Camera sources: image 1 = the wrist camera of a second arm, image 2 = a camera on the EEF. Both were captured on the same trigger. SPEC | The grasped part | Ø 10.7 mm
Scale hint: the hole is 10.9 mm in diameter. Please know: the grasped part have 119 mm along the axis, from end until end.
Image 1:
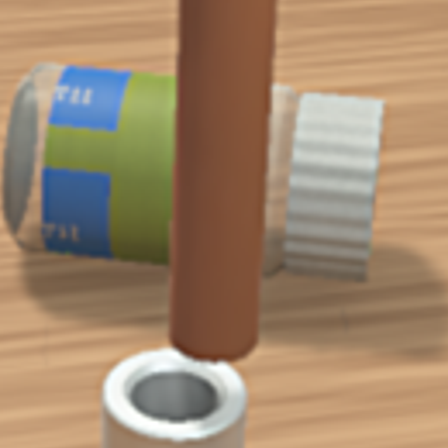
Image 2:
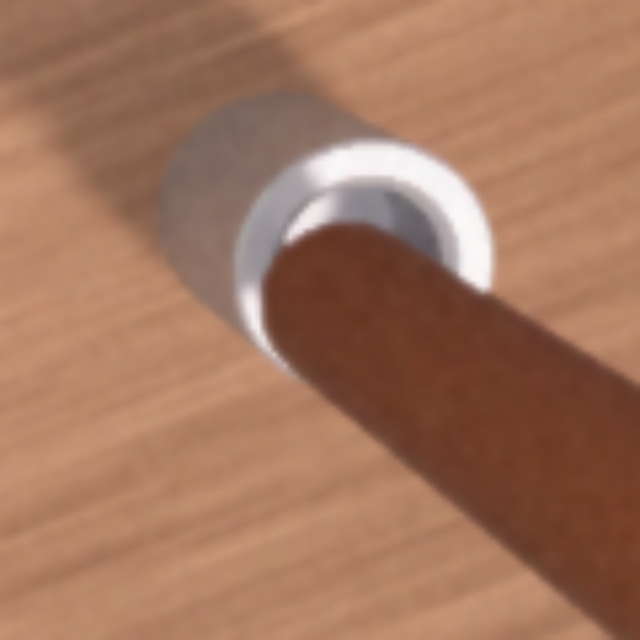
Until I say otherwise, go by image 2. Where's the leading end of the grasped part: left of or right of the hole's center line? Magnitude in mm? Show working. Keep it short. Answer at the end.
Tip at [341, 301], hole at [365, 268]
Gap along the axis ≈ 8.1 mm
Pushed straight in, it lands at [301, 272]
Its miss has a component of 64.2 px left
Scale that way ≈ 14.97 px/mm
Offset = 64.2 / 14.97 = 4.3 mm
So: Left, 4.3 mm

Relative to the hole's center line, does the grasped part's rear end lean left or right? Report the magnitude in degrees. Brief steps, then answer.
Tip at [341, 301]
30 mm back along its center line: [528, 436]
If it were straight, that would be at [528, 436]
The difference has a component of 0.0 px right
At about 18.75 px/mm, that's 0.0 / 18.75 = 0.0 mm
Its rear end leans asin(0.0 / 30) = 0° that way
So: 0 degrees
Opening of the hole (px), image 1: [174, 390]
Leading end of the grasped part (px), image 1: [213, 337]
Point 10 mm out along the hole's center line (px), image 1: [177, 321]
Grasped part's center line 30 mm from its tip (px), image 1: [223, 113]
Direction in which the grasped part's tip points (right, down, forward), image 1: [-0.01, 0.89, 0.46]
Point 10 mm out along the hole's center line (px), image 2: [419, 304]
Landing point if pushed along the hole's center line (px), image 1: [210, 393]
